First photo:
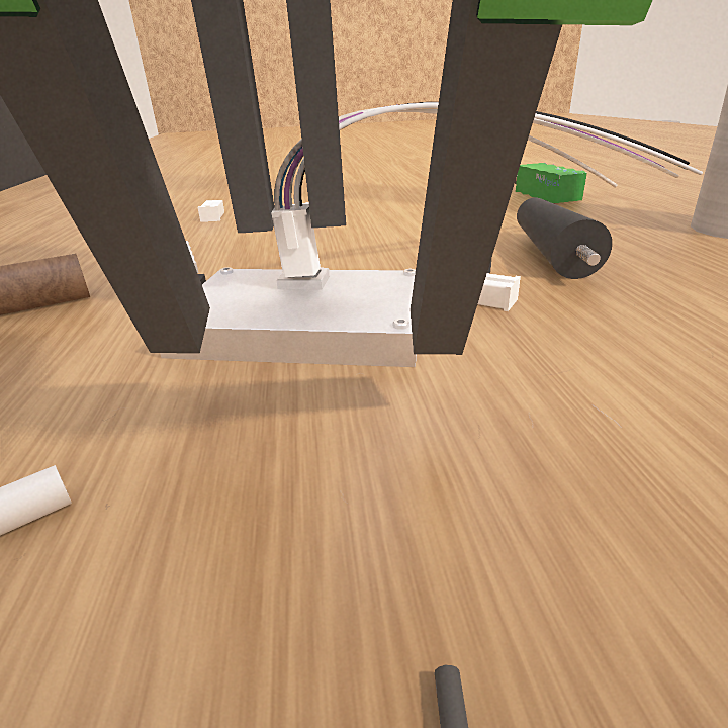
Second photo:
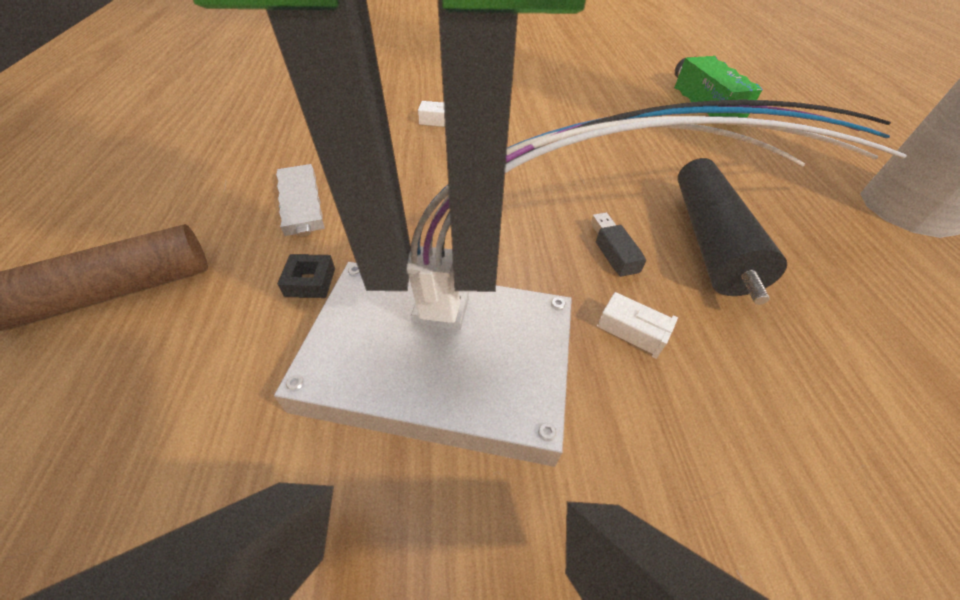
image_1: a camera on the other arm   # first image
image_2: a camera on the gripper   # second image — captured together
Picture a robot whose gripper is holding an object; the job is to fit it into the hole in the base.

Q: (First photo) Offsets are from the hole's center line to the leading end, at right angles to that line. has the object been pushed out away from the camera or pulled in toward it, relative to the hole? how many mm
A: pulled in toward the camera, 5.4 mm

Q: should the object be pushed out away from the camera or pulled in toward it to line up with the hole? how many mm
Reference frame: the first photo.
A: pushed out away from the camera, 5.4 mm

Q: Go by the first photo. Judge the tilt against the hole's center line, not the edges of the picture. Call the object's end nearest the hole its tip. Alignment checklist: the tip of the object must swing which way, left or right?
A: left

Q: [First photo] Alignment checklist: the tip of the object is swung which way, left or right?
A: right

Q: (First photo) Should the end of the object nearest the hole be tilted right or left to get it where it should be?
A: left
